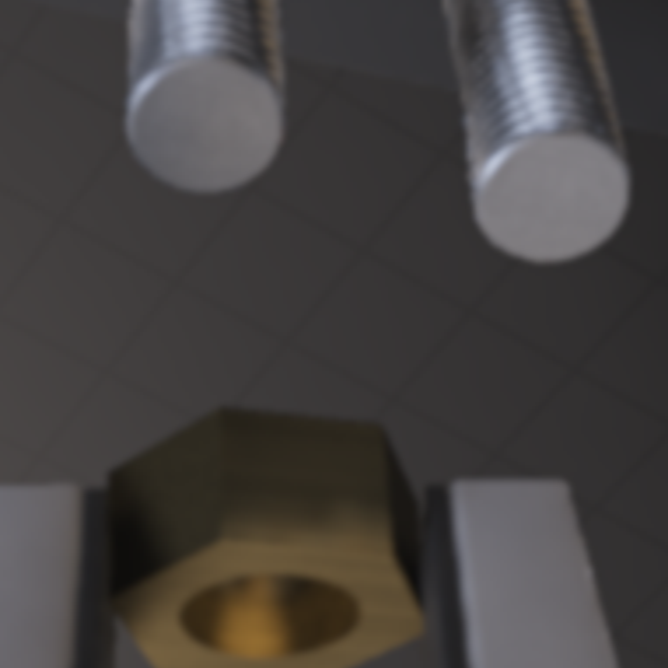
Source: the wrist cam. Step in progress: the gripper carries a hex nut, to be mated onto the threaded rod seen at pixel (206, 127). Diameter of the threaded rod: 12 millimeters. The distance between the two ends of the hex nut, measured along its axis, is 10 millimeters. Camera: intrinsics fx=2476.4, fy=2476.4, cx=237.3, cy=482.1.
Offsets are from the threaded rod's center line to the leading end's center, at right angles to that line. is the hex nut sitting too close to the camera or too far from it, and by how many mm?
too far from the camera, 13 mm
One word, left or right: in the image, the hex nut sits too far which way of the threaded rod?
right
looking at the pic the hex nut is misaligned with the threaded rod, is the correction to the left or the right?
to the left
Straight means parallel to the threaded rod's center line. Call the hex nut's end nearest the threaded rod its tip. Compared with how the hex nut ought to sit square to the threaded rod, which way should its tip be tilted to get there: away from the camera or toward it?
Away from the camera
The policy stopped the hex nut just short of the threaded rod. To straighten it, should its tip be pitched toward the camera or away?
Its tip should be pitched away from the camera.
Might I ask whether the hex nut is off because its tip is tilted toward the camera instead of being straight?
Yes
